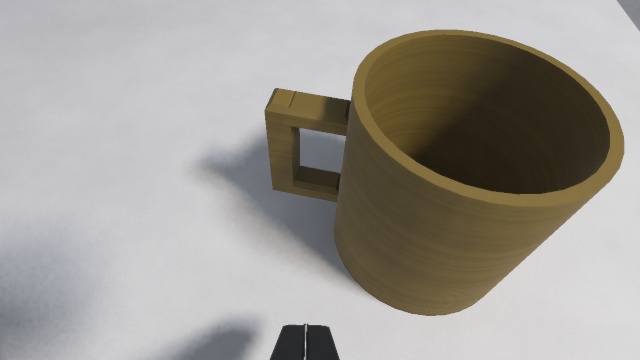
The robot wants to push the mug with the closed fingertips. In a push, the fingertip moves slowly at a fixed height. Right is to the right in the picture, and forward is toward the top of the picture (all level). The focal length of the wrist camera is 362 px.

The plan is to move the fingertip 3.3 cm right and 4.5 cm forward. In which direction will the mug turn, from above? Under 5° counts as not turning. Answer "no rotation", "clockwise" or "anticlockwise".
no rotation
